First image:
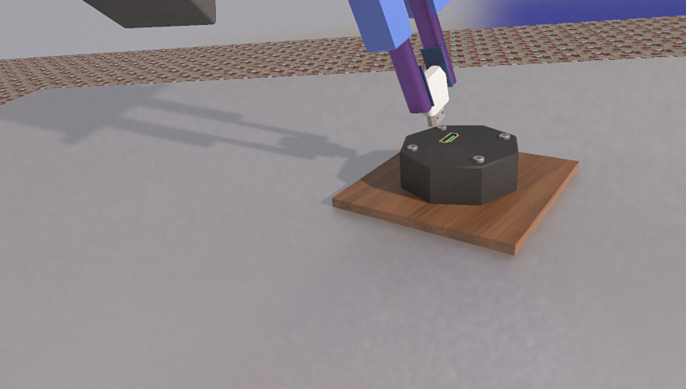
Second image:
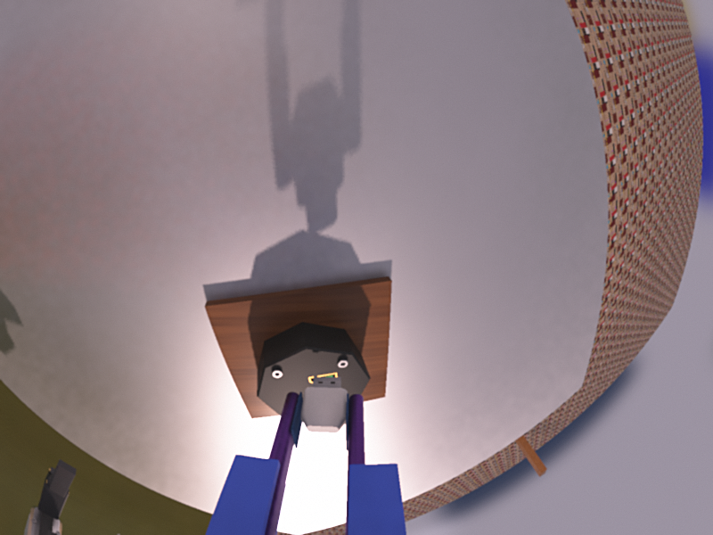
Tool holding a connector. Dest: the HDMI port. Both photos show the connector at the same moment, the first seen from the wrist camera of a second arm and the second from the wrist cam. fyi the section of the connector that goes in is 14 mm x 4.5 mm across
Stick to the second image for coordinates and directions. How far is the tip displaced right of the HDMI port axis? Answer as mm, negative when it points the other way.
+2.2
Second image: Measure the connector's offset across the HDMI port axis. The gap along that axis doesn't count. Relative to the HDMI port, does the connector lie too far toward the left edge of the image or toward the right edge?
It lies too far toward the right edge.
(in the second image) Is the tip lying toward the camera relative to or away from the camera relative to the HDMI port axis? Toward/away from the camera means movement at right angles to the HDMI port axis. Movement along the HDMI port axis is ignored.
Toward
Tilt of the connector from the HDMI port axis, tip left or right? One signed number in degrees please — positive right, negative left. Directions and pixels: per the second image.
+13.8
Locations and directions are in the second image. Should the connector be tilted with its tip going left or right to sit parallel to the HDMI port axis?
Left
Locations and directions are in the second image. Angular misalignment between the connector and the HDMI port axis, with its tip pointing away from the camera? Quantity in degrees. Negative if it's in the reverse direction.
+1.1
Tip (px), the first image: (437, 120)
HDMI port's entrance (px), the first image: (449, 137)
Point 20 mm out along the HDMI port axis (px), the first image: (449, 104)
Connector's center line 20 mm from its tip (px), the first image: (433, 90)
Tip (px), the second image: (327, 379)
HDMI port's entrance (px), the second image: (323, 378)
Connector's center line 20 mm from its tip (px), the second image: (324, 410)
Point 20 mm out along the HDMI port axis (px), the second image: (329, 406)
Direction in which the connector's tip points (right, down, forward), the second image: [0.00, -0.45, 0.90]
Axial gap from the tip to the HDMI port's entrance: 8.5 mm
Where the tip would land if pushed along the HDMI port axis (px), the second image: (324, 367)
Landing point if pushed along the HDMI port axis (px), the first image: (437, 134)
